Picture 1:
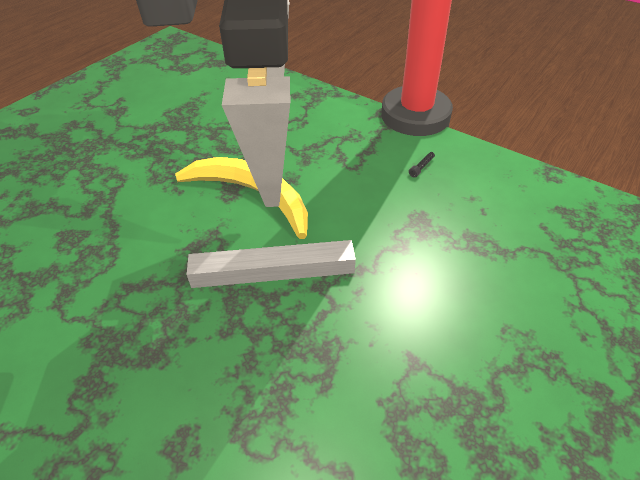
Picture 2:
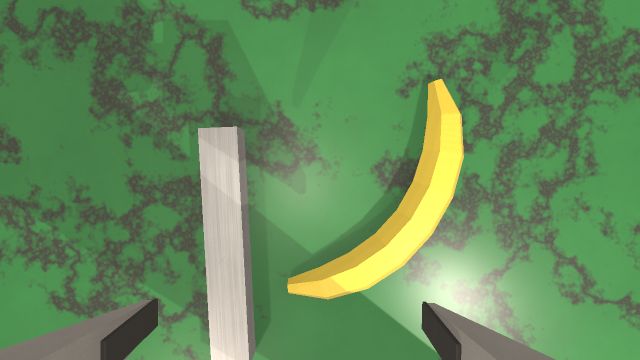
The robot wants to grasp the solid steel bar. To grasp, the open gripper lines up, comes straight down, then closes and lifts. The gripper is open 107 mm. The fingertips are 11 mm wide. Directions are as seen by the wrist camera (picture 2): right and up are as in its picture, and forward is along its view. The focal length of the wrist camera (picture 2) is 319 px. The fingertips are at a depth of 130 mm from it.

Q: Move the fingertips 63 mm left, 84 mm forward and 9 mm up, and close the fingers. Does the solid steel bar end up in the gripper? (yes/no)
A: yes

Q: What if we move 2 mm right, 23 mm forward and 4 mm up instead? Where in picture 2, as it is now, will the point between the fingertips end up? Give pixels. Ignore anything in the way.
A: (298, 285)

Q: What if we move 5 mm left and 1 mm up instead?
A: (278, 311)

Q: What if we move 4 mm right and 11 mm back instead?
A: (299, 326)

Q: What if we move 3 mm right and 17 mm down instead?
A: (299, 355)
